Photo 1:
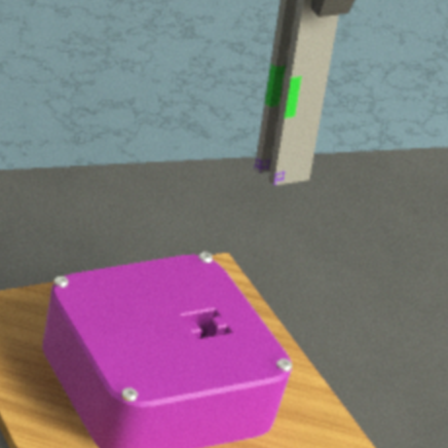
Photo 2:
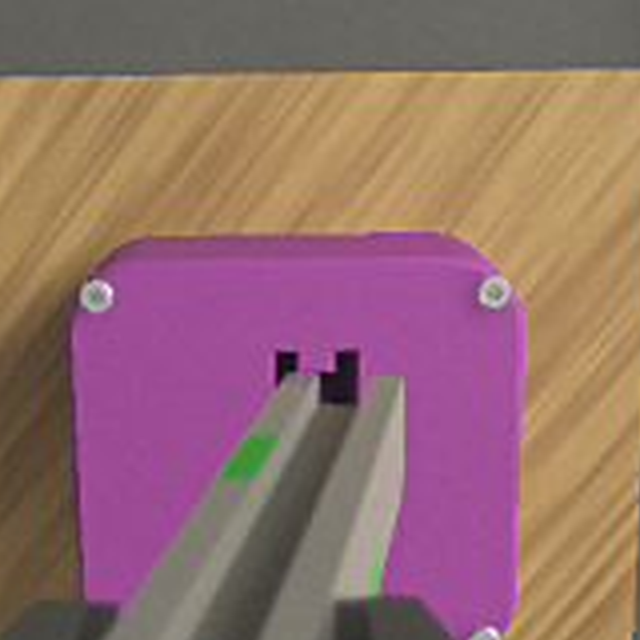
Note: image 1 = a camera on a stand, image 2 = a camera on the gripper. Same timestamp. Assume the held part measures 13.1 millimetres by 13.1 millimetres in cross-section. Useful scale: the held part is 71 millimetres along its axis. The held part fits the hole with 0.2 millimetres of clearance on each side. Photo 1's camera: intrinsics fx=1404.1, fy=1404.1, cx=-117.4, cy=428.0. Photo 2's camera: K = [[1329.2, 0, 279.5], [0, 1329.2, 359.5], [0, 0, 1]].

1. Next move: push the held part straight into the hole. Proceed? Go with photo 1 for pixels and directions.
No. Tilt the held part's back end 6° right and 8° towards the camera, pivoting on its leading end. Shift the held part 1.1 cm left and 0.6 cm towards the camera. Then guide it straight in.
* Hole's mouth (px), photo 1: [206, 323]
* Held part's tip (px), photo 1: [281, 174]
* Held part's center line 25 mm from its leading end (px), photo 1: [293, 103]
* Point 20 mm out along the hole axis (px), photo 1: [217, 280]
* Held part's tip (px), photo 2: [345, 432]
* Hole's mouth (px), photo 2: [315, 393]
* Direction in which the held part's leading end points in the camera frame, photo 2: [0.17, -0.23, 0.96]
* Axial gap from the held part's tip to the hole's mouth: 6.4 cm
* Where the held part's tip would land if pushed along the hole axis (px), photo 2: [324, 317]
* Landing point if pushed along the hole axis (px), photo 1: [239, 320]
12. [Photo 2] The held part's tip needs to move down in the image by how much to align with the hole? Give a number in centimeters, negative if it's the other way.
+1.3
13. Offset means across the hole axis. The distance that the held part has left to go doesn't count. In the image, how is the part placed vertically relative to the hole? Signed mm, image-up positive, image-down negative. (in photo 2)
+13 mm
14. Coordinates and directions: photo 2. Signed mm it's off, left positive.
-1 mm
